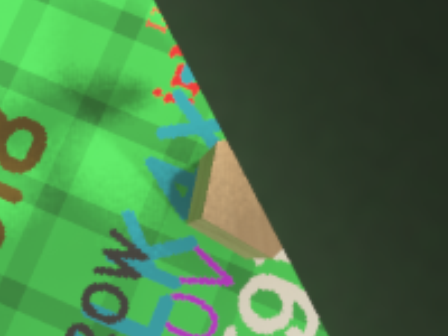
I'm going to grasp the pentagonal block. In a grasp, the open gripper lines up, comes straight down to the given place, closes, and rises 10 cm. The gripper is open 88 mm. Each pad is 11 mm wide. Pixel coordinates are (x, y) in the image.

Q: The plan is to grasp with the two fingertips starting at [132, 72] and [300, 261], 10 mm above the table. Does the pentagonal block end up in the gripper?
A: Yes.
